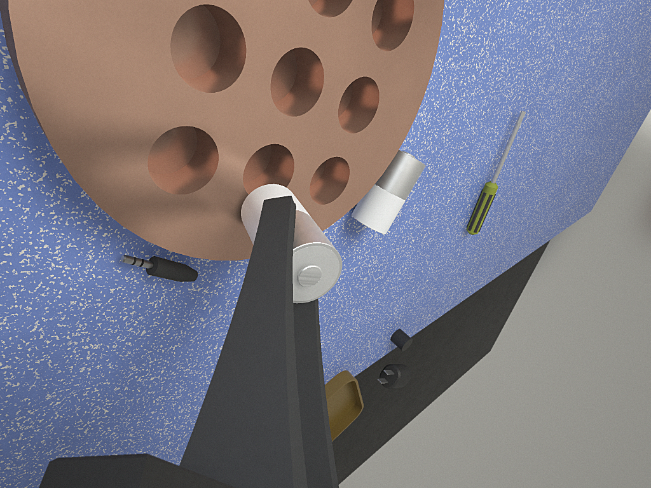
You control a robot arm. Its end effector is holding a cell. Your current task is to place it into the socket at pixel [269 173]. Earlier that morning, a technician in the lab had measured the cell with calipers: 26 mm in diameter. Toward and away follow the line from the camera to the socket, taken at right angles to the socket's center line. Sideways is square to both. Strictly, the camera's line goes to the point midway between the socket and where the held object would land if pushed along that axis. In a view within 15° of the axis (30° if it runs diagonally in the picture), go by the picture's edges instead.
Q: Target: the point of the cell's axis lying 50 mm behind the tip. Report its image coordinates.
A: (309, 274)
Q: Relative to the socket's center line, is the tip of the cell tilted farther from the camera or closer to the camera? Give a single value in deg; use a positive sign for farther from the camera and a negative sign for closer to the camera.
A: 15
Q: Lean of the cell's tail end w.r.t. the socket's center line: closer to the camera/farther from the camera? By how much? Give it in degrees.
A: closer, 15 degrees
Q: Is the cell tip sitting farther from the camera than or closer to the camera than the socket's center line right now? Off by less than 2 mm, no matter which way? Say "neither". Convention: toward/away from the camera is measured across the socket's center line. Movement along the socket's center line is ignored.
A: farther
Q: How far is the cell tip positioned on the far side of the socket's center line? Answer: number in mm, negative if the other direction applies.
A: 8.8
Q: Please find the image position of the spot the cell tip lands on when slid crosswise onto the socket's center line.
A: (276, 178)
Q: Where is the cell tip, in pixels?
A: (269, 210)
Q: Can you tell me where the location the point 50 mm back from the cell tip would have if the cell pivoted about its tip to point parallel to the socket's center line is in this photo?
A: (342, 271)
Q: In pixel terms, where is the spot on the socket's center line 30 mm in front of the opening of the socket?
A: (311, 203)
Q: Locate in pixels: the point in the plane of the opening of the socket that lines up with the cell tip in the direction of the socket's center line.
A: (263, 205)
